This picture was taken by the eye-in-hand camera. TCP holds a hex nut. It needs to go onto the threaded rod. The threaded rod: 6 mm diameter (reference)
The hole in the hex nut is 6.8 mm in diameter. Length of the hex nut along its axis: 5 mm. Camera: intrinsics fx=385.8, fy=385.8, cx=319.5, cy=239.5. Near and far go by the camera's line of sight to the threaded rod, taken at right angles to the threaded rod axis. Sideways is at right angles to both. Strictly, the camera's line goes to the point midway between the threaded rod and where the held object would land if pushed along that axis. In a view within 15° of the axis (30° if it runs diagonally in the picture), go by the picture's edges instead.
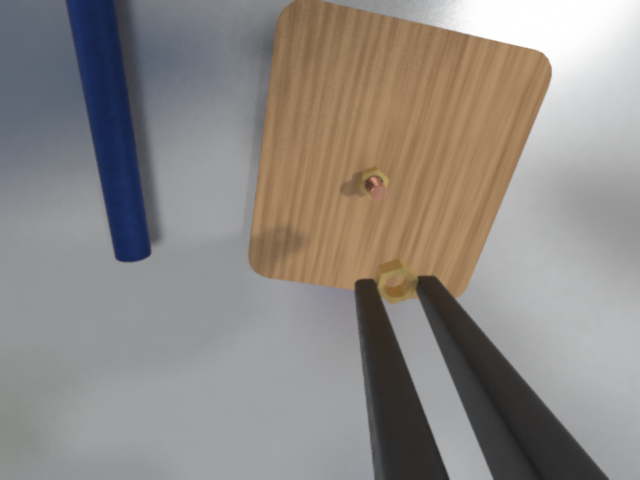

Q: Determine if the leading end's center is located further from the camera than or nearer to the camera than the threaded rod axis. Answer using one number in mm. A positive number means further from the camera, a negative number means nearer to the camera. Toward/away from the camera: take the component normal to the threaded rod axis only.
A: 8.6
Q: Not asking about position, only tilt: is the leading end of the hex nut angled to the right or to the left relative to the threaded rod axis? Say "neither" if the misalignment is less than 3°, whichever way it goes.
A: neither
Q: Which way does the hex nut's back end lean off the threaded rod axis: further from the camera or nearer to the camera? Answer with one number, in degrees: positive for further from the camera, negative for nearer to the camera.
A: 0.0
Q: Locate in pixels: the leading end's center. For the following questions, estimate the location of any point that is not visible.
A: (393, 276)
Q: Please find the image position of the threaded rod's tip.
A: (379, 193)
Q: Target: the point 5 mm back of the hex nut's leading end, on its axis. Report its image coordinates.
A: (397, 286)
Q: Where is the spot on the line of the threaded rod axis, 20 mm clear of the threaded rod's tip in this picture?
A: (391, 215)
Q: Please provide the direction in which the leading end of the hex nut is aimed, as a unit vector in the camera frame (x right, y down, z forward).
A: [-0.04, -0.43, 0.90]
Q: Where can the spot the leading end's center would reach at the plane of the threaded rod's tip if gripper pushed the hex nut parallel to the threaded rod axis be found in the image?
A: (371, 223)
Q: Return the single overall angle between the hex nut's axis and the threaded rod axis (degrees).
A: 0.0
